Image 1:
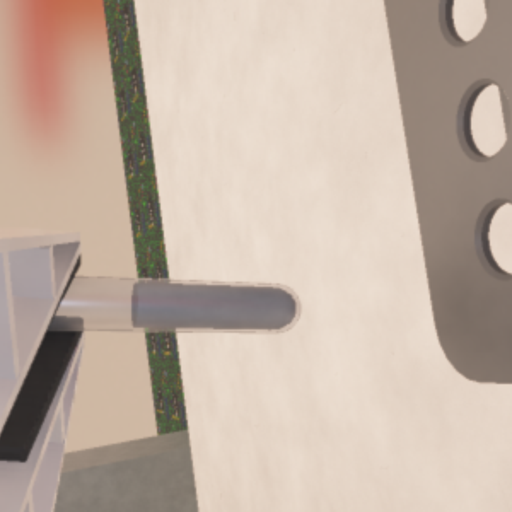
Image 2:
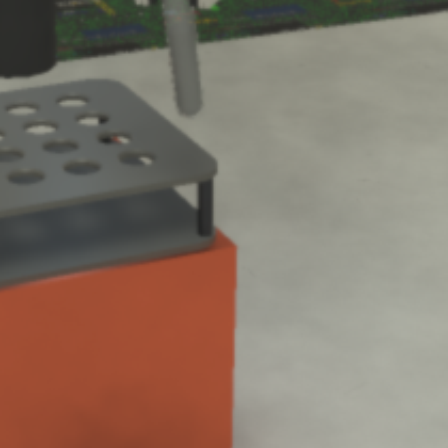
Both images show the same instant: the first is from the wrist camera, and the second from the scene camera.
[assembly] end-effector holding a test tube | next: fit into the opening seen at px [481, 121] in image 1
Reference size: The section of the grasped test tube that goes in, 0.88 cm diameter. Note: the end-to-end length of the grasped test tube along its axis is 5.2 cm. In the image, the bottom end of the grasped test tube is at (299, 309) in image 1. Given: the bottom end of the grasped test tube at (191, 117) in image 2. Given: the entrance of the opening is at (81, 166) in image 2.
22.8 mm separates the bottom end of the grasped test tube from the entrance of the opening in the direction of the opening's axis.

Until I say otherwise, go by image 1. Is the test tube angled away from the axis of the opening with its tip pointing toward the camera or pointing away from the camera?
toward
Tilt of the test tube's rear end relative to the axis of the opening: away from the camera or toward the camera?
away
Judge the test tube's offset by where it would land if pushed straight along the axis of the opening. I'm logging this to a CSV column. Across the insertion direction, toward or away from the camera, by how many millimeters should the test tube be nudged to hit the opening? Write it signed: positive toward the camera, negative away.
23.7
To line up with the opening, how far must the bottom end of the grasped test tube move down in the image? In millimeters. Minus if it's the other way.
-28.2
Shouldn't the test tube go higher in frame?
Yes
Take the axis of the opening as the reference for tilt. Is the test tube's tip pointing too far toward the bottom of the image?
Yes
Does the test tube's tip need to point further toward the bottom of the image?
No
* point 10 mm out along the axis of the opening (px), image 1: (427, 122)
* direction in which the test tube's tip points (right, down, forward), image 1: [0.95, 0.03, 0.32]
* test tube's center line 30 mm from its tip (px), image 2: (180, 24)
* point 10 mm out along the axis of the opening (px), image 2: (81, 137)
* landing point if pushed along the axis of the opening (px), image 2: (190, 187)
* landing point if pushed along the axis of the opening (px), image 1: (408, 294)
